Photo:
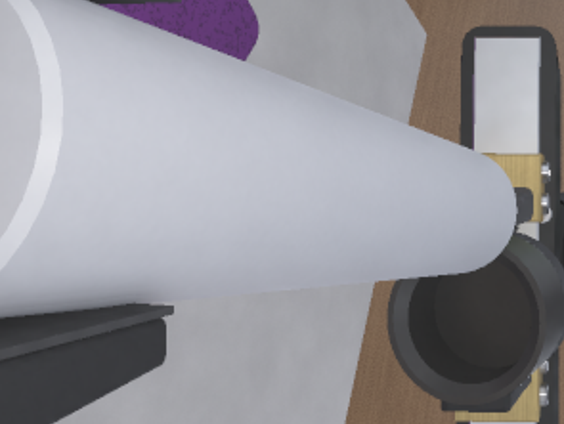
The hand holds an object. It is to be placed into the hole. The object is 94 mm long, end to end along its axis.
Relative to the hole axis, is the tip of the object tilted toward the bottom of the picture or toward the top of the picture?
Down
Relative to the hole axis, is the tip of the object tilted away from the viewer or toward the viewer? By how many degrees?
Away, 1 degree
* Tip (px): (456, 210)
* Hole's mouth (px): (464, 320)
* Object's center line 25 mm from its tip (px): (397, 202)
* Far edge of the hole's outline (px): (405, 335)
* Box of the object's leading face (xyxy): [398, 149, 516, 273]
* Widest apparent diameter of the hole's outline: 133 px
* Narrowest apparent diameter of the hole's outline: 124 px
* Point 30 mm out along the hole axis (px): (392, 355)
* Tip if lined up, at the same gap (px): (461, 322)
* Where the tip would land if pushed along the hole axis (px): (460, 210)
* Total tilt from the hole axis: 4 degrees
